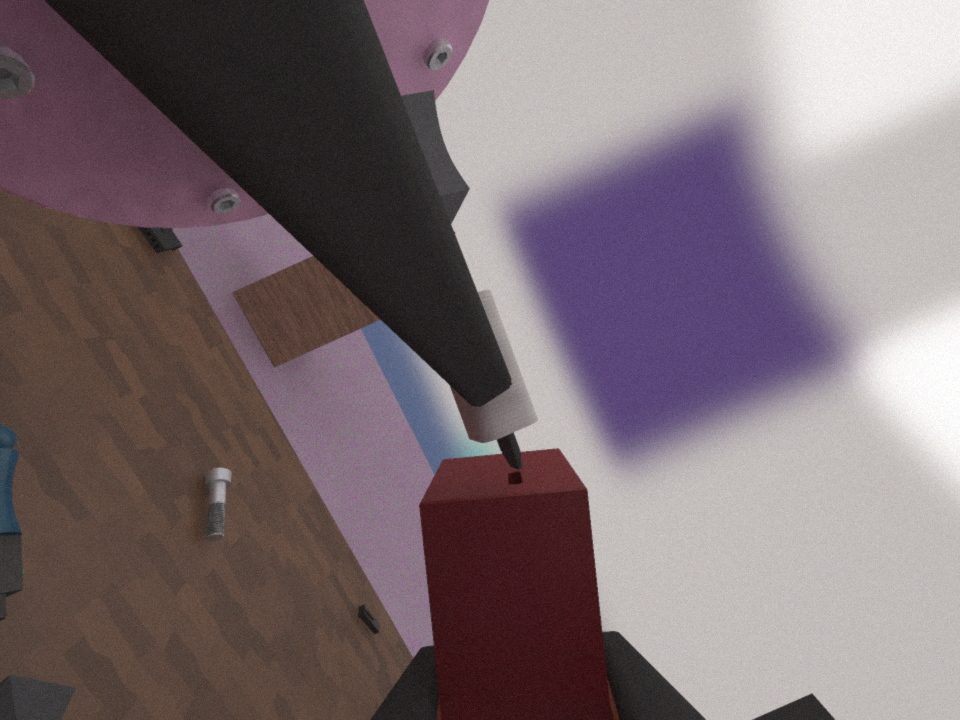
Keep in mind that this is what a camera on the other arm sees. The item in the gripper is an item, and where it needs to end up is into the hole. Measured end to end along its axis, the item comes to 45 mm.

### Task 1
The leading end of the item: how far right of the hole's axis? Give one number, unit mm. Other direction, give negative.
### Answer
0.4

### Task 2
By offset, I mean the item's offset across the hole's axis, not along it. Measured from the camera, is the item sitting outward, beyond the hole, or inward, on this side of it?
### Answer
Inward

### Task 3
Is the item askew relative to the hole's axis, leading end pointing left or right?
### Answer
right

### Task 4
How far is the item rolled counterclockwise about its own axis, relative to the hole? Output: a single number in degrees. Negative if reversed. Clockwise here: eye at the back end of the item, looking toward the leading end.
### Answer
19

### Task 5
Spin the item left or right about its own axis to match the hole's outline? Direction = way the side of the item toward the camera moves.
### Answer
left

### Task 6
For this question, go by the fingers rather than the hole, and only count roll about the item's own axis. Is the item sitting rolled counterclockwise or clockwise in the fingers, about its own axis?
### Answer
counterclockwise

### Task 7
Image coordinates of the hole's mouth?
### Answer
(514, 477)

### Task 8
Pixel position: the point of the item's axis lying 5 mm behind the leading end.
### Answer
(502, 430)

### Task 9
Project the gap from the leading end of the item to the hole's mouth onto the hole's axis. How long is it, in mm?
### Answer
2.7 mm

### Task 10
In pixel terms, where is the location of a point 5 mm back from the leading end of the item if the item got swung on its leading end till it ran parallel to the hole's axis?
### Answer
(512, 428)

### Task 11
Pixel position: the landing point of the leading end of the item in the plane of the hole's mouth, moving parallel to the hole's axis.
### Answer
(518, 488)
